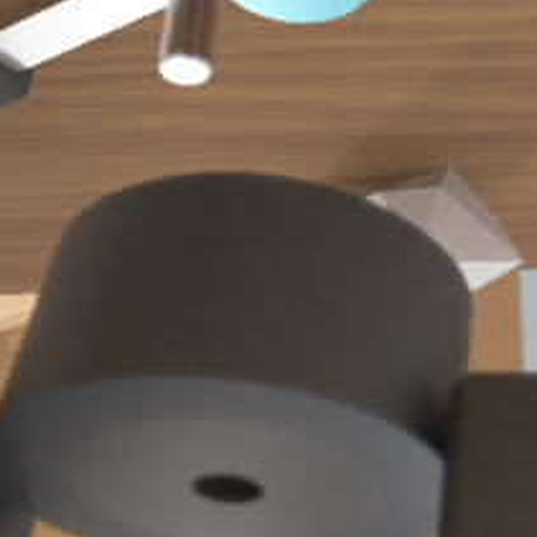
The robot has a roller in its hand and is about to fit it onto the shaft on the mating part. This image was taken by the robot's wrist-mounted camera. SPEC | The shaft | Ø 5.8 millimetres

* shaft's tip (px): (184, 72)
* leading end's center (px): (270, 291)
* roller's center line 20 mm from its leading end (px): (228, 488)
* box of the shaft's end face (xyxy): [161, 60, 207, 83]
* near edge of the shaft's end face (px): (185, 60)

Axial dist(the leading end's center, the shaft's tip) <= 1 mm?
no
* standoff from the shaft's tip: 26.9 mm
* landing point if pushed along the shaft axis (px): (287, 66)
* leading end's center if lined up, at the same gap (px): (154, 299)
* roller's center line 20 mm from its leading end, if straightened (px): (254, 500)

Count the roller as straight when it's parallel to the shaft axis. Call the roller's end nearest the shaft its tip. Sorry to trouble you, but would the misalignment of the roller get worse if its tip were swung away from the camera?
Yes

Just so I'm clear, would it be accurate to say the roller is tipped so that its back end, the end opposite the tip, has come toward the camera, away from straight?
Yes

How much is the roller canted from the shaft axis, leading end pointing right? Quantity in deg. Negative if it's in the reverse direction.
7

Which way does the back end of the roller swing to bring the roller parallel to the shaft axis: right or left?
right
